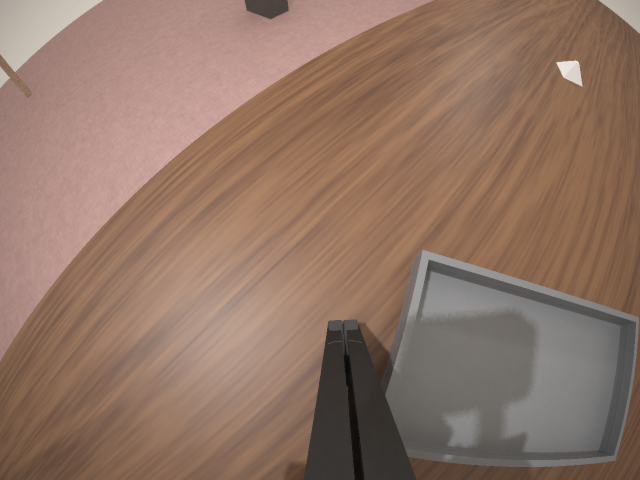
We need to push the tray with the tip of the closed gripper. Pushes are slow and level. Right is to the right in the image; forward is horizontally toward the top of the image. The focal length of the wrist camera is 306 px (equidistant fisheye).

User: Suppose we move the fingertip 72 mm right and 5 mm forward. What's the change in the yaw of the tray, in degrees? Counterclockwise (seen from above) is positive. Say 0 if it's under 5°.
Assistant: -6
